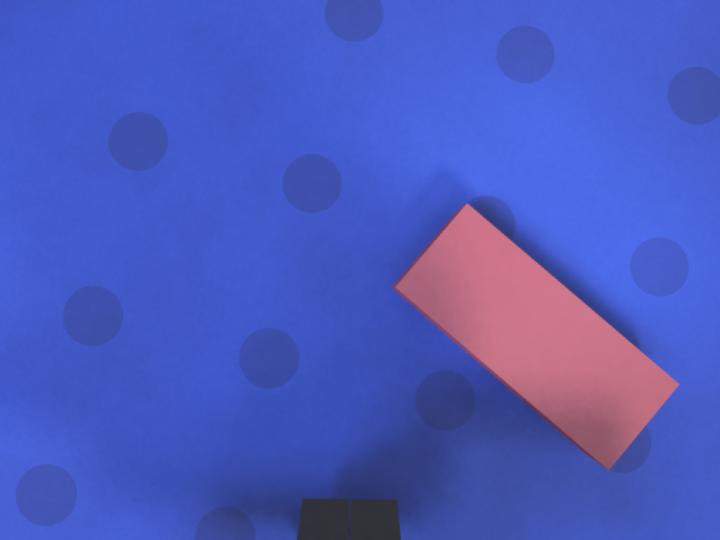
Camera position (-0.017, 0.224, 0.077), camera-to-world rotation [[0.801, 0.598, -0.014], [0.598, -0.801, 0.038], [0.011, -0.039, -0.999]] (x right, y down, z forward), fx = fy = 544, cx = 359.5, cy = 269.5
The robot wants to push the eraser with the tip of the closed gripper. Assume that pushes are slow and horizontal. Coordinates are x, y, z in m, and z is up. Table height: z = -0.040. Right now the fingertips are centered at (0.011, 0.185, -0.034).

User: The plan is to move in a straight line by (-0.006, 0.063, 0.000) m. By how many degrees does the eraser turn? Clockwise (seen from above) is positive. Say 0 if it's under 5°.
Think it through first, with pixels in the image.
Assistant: The push goes from (349, 529) to (511, 257).
In the image, it goes mostly up.
The center of mass is at (527, 333).
The push's line passes left of the center of mass.
Pushing up, left of the center of mass, turns it clockwise.
Answer: 41
